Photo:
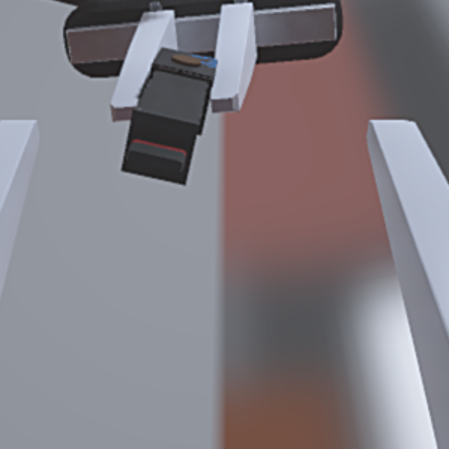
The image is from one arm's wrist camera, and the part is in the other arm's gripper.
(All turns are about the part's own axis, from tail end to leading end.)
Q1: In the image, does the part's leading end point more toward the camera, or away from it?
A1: Toward

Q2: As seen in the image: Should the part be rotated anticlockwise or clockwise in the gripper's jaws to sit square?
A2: Anticlockwise

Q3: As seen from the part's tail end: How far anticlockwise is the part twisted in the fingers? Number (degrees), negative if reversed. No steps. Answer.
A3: 18

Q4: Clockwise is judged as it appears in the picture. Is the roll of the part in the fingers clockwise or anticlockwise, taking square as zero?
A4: Clockwise
